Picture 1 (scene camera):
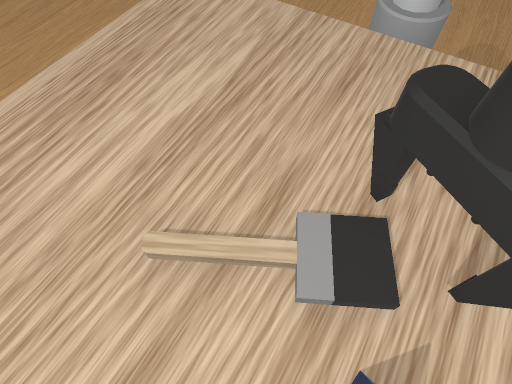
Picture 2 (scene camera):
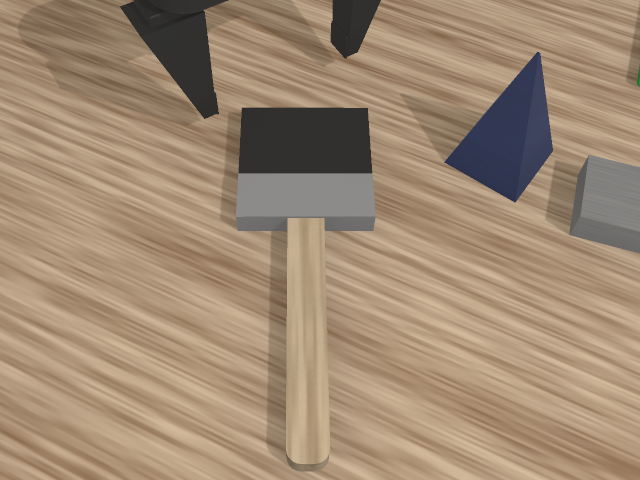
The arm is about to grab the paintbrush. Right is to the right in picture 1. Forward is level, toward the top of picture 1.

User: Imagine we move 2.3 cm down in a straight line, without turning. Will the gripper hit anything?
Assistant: Yes
